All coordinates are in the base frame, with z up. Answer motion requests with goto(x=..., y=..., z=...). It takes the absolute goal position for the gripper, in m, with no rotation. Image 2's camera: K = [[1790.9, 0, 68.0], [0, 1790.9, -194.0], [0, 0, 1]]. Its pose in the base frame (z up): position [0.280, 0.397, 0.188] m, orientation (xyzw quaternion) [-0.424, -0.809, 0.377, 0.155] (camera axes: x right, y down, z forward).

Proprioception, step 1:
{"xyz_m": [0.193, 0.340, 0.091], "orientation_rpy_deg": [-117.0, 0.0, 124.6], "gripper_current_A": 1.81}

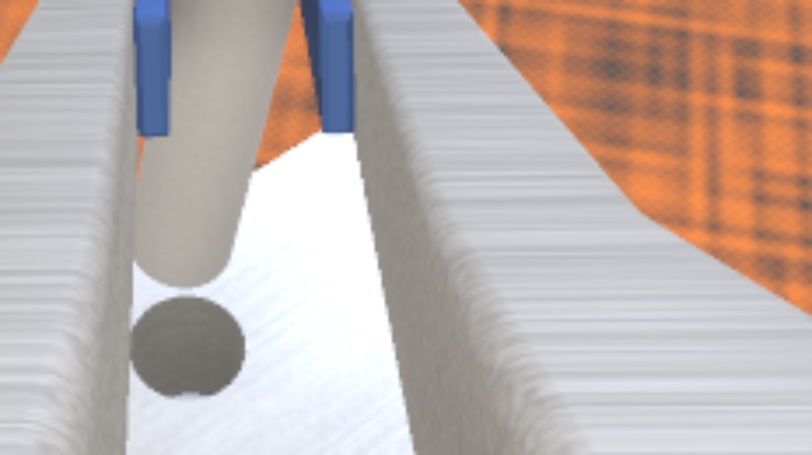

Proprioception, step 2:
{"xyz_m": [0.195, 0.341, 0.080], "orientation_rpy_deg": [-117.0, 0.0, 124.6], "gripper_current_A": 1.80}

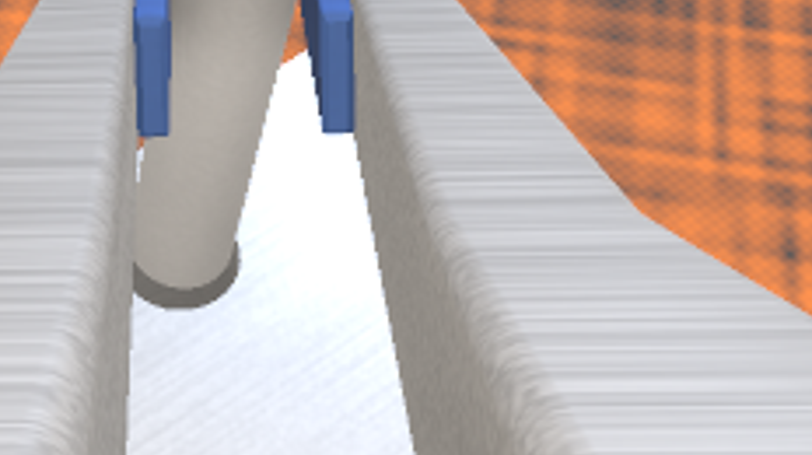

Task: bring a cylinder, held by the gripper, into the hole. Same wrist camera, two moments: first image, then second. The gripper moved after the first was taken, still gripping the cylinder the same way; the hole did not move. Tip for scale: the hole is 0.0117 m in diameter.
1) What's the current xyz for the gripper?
[0.195, 0.341, 0.080]
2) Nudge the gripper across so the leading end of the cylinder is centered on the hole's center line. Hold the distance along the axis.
goto(x=0.193, y=0.339, z=0.080)
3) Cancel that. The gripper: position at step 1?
[0.193, 0.340, 0.091]
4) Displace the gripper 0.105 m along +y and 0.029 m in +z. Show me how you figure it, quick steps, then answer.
Now at [0.195, 0.341, 0.080]
Move by [0.000, 0.105, 0.029]
x: 0.195 + 0.000 = 0.195
y: 0.341 + 0.105 = 0.446
z: 0.080 + 0.029 = 0.109
Answer: goto(x=0.195, y=0.446, z=0.109)
